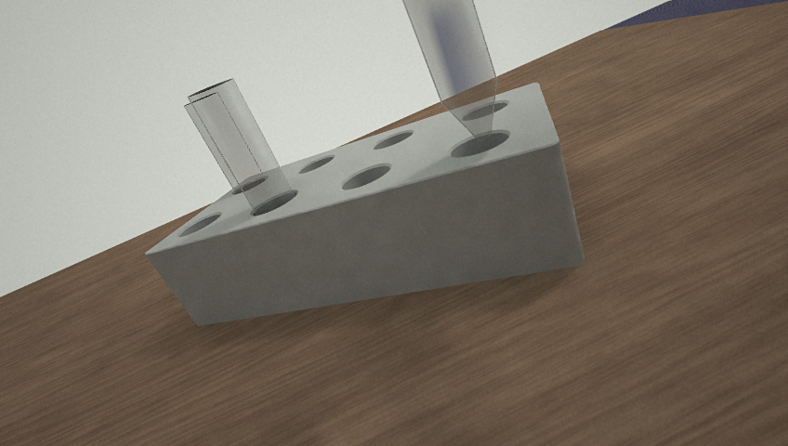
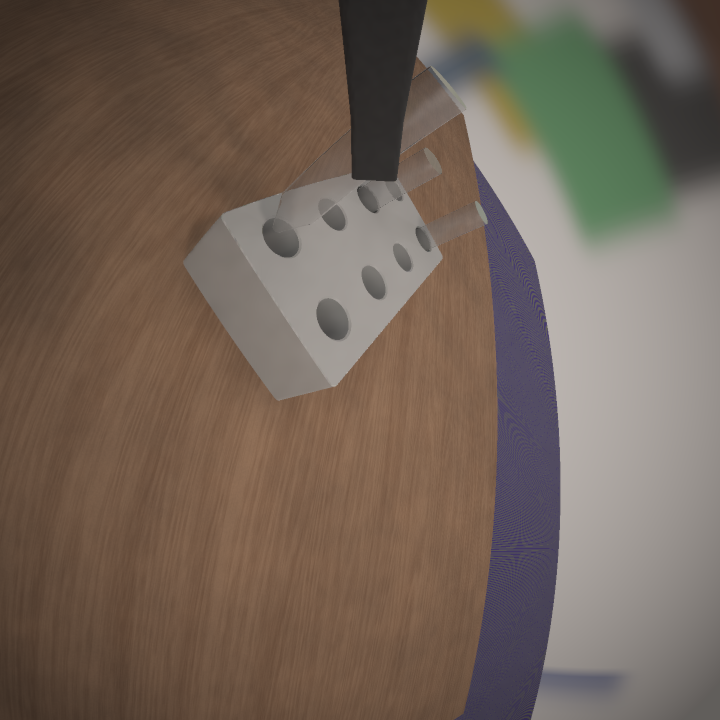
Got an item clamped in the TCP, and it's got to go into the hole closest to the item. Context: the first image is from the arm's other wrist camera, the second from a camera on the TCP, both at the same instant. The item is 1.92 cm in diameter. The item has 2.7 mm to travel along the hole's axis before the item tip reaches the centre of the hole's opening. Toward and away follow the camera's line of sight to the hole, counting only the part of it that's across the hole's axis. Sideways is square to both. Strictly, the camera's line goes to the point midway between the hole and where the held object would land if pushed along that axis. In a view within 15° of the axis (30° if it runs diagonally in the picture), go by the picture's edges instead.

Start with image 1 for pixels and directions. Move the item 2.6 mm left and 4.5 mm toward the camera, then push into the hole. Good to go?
Not yet. That move goes the wrong way. Tilt the item's tail end 2° right and 4° away from the camera, pivoting on its tip. Shift the item 2.6 mm left and 4.5 mm away from the camera. Then slide it straight in.
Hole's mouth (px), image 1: (478, 143)
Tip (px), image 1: (484, 137)
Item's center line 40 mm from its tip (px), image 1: (444, 19)
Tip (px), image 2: (276, 228)
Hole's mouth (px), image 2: (282, 236)
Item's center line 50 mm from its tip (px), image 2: (352, 159)
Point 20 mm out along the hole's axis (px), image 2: (309, 215)
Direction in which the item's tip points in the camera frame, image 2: [-0.70, 0.31, 0.64]
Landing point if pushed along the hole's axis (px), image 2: (273, 231)
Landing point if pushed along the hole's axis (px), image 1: (486, 144)

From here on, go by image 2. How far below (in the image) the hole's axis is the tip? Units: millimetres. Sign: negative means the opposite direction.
-4.6

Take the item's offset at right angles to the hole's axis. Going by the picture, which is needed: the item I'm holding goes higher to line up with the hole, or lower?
lower
